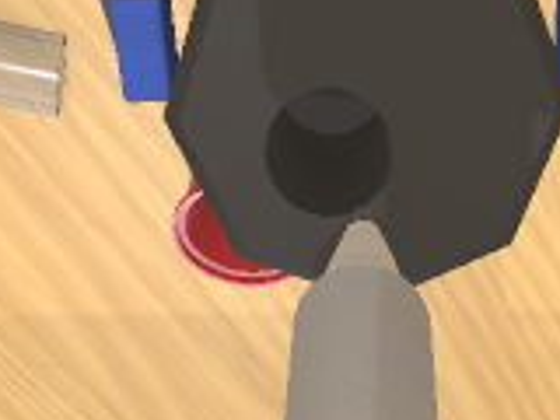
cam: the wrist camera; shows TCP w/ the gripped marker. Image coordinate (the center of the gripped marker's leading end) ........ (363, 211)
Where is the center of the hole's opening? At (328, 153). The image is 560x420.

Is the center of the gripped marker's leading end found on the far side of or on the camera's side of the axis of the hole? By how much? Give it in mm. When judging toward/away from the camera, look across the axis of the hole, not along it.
Far side, 8.0 mm

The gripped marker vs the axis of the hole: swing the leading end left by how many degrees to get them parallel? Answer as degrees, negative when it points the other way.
1

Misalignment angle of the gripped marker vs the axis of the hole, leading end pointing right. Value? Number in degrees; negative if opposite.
1

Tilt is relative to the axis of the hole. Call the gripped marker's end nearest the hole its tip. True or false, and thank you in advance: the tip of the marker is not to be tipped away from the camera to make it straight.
False

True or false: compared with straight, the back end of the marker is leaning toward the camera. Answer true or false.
false
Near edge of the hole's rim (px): (328, 88)
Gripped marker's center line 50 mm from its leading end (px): (361, 381)
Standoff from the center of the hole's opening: 0.6 mm
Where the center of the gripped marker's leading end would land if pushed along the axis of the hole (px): (363, 210)
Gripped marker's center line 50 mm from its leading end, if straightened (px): (366, 359)
